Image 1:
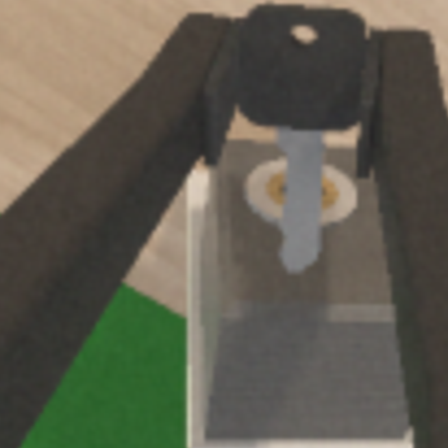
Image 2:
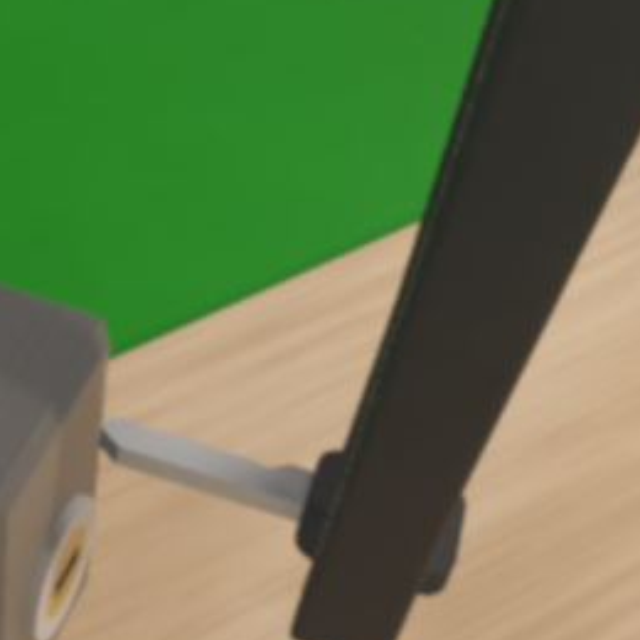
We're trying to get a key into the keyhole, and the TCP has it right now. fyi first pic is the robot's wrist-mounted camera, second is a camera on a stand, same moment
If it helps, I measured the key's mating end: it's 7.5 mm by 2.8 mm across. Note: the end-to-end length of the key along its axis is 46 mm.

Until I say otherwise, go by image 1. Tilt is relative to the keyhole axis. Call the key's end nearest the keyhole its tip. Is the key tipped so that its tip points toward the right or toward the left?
Its tip points toward the right.
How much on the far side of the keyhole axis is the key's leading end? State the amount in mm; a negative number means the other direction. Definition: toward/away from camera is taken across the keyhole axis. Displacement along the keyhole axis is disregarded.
-24.8
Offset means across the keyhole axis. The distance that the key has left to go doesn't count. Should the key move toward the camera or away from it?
away
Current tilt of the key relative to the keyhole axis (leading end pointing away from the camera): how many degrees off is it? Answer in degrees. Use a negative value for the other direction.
-3.5
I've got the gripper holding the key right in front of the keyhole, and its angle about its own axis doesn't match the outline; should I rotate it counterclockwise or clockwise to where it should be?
Rotate it 11.4° counterclockwise.
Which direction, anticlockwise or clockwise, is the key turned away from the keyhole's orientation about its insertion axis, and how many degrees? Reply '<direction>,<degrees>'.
clockwise,11.4
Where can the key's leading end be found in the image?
(295, 266)
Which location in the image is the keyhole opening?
(302, 190)
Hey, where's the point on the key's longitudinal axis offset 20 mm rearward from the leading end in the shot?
(299, 160)
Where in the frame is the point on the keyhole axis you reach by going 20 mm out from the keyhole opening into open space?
(318, 98)
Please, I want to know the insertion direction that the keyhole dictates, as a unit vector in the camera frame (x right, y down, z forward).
[-0.18, 0.88, 0.45]
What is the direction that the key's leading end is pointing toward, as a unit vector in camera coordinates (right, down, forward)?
[-0.07, 0.92, 0.40]
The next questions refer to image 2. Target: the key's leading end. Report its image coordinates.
(102, 431)
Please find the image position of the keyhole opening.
(66, 571)
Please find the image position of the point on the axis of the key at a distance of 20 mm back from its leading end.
(255, 480)
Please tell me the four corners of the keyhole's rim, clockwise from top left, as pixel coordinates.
(78, 542), (77, 558), (54, 599), (55, 584)
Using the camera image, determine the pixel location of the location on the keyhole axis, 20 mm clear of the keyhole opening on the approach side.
(206, 621)
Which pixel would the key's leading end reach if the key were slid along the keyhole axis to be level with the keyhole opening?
(87, 426)
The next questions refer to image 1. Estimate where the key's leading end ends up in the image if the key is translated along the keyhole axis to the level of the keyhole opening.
(293, 275)
